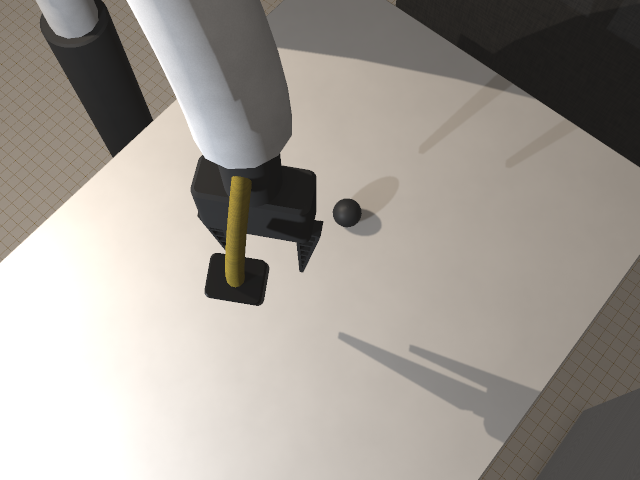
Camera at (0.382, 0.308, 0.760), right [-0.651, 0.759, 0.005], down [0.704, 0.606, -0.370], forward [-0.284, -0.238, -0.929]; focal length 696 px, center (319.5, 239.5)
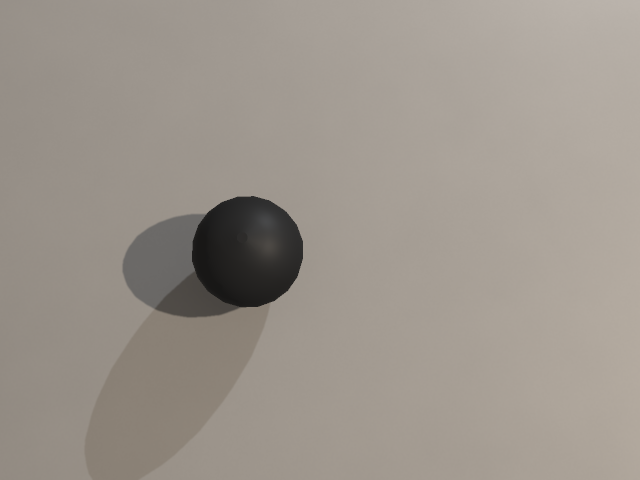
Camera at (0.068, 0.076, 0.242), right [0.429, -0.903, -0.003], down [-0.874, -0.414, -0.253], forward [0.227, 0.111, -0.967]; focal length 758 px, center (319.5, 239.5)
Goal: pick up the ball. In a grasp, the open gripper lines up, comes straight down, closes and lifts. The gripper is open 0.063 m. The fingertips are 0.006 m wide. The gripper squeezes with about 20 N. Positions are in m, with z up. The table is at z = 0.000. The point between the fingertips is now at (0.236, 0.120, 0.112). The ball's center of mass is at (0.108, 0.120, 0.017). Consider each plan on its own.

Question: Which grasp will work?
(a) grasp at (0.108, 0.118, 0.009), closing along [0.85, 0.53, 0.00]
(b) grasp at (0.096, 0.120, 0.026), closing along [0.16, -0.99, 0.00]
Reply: (a)

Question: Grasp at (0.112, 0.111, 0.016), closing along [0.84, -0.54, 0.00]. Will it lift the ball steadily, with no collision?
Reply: Yes.

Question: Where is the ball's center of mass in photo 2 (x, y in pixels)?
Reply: (247, 251)

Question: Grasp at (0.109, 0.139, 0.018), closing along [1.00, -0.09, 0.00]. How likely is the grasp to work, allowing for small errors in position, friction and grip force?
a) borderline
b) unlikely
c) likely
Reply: b

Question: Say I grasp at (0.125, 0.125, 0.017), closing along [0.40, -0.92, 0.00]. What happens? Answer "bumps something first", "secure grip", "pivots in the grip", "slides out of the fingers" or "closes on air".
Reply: slides out of the fingers

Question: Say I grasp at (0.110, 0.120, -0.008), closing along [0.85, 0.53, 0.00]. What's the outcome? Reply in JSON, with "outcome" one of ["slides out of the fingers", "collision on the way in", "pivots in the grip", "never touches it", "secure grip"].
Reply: {"outcome": "collision on the way in"}
